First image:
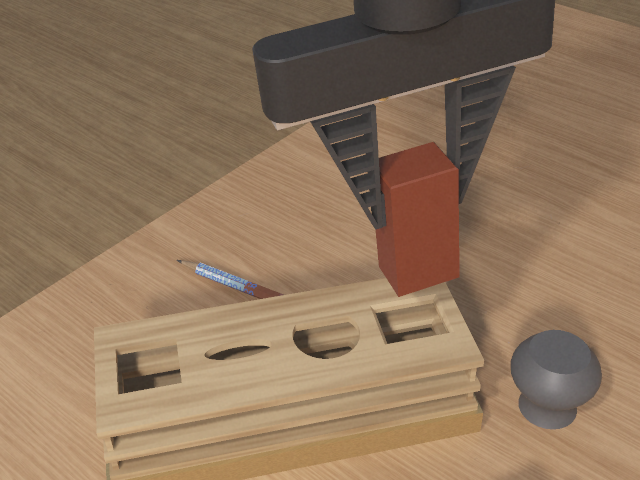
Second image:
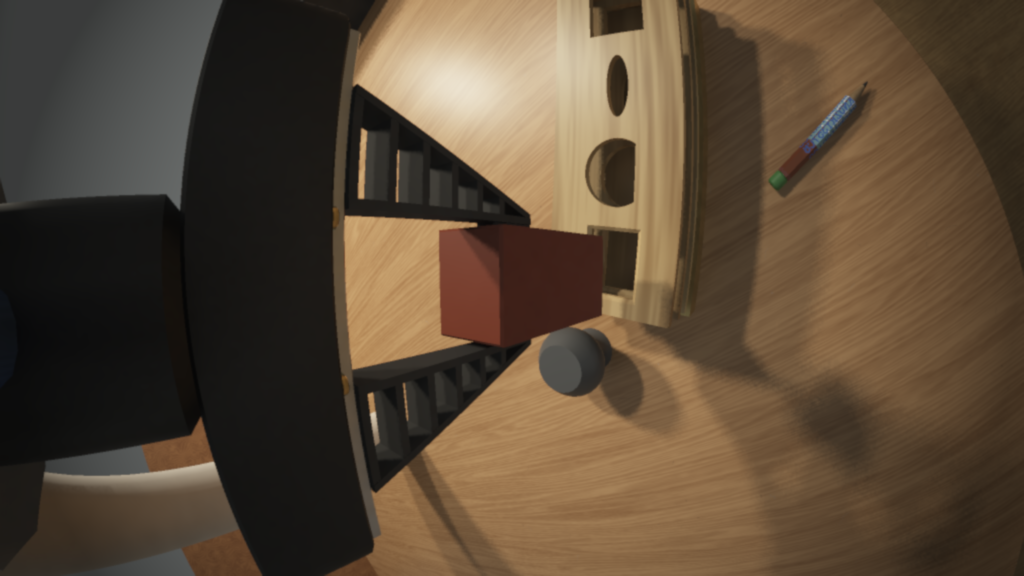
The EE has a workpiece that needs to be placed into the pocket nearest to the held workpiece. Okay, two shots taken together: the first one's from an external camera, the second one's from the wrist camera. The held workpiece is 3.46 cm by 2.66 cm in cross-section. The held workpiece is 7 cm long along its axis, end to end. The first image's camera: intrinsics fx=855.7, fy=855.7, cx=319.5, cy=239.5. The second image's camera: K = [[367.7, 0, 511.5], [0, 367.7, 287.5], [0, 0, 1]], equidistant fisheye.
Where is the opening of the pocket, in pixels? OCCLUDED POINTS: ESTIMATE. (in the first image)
(411, 318)

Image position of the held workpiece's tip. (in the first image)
(418, 273)

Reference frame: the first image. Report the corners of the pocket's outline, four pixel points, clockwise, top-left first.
(374, 307), (433, 296), (449, 330), (387, 341)

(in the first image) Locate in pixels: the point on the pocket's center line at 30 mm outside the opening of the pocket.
(413, 278)

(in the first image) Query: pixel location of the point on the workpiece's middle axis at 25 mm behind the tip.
(416, 236)

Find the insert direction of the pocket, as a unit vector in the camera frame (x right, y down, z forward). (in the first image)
[0.02, 0.77, 0.64]

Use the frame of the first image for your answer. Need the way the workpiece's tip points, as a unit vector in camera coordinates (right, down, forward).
[0.11, 0.77, 0.63]

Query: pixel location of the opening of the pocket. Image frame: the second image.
(610, 263)

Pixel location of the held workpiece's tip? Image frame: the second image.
(576, 275)

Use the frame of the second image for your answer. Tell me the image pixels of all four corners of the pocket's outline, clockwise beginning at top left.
(590, 228), (637, 233), (631, 300), (586, 292)

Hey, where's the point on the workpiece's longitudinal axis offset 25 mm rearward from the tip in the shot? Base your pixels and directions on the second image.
(547, 277)

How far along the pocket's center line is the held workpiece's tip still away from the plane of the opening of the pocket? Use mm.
35 mm

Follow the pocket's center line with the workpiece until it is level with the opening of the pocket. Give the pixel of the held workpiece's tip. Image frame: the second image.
(608, 267)

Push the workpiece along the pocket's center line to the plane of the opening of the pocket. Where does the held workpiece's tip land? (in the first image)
(415, 319)

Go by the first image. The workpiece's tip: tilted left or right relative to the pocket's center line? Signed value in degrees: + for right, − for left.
5

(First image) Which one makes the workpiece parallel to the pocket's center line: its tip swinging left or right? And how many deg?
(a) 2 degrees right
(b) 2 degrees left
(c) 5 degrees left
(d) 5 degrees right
c

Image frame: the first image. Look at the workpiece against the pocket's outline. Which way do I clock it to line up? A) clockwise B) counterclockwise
A

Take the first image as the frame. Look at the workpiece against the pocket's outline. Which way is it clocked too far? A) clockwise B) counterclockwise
B

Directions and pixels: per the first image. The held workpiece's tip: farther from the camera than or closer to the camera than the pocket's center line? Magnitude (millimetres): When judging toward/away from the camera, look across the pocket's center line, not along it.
1 mm closer

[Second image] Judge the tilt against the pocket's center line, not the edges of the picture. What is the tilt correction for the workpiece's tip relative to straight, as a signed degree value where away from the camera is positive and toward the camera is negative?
-3°

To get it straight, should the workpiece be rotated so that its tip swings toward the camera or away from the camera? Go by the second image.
Toward the camera
